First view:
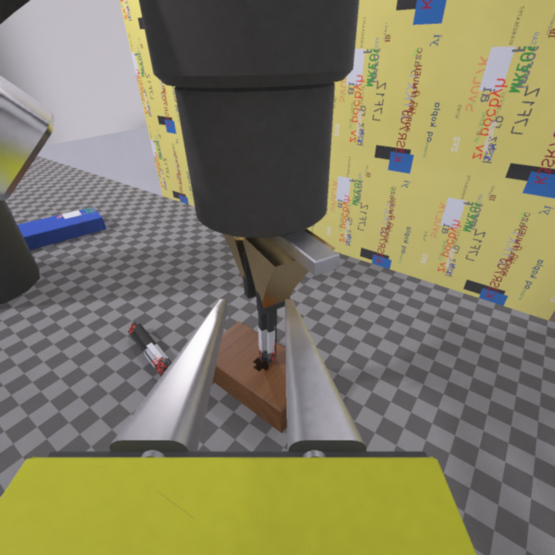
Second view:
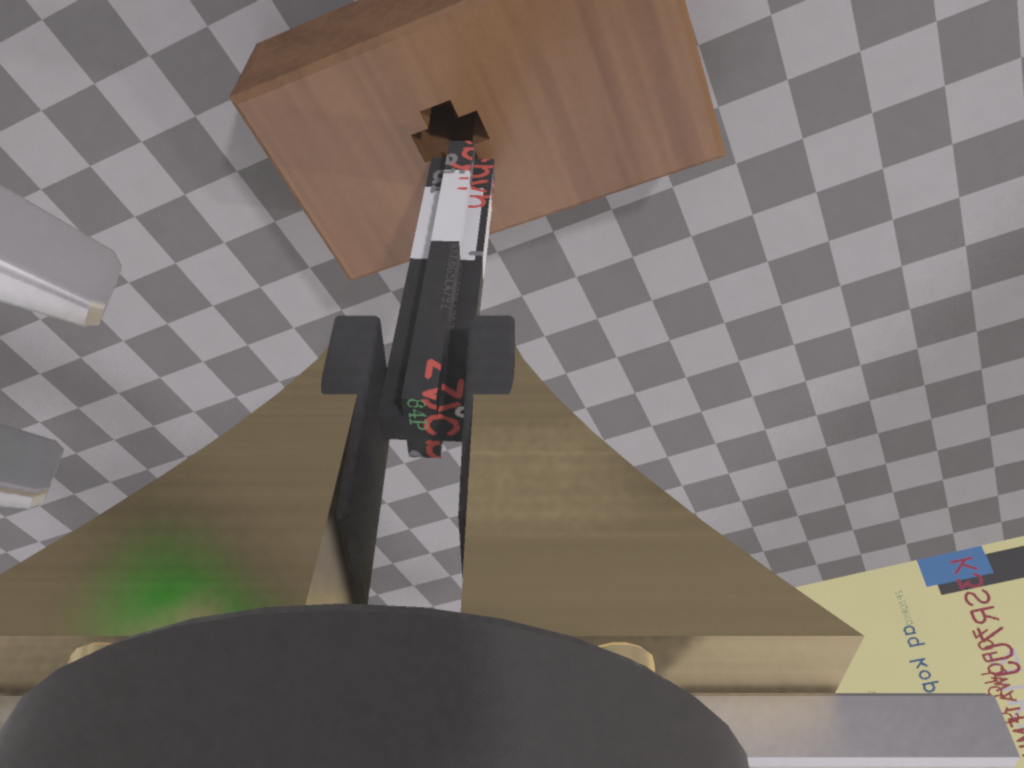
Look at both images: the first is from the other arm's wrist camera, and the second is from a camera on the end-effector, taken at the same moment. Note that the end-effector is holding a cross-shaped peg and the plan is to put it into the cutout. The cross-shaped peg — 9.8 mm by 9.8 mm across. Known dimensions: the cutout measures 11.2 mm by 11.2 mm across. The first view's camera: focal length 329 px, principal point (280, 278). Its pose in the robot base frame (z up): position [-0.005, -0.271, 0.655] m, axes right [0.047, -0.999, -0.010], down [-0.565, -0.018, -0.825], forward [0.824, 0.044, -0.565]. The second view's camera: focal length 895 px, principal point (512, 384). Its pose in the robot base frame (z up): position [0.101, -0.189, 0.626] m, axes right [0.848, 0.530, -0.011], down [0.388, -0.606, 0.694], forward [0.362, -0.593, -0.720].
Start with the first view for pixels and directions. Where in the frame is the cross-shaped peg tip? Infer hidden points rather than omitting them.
(267, 357)

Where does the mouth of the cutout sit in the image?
(262, 363)

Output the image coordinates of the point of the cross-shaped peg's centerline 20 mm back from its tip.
(267, 333)

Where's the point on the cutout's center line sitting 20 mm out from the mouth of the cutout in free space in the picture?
(260, 339)

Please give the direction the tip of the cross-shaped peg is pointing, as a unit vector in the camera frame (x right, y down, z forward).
[-0.02, 0.81, 0.59]

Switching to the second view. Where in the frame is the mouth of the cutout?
(450, 137)

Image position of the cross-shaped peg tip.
(463, 169)

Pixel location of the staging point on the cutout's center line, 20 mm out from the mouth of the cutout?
(441, 208)

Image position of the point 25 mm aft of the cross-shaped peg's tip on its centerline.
(447, 266)

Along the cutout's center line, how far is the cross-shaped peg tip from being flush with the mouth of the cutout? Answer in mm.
1 mm

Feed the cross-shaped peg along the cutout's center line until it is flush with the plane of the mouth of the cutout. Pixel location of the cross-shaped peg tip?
(463, 164)

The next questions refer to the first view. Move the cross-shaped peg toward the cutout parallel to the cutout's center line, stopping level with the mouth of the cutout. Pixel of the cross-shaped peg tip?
(267, 358)

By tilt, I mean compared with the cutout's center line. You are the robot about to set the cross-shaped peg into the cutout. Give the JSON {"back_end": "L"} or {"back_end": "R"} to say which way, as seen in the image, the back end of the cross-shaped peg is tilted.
{"back_end": "R"}

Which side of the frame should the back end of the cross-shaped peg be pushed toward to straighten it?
Left

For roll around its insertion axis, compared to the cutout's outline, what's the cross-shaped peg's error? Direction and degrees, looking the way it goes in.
Clockwise 22.0°

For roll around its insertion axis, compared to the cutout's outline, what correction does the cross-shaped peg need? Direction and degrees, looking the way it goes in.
Counterclockwise 22.0°

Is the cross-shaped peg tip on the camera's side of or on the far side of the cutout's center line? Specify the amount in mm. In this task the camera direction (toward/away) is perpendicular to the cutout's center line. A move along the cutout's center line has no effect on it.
4 mm to the far side

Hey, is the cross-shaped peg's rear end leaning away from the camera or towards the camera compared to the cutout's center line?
Towards

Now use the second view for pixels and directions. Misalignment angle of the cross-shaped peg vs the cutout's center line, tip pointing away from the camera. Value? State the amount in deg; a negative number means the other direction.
-1.1

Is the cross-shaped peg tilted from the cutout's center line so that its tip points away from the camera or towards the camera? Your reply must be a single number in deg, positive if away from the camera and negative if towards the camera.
-1.1

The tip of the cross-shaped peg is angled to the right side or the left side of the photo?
It is angled to the right side.

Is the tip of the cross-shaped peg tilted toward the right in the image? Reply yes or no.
yes
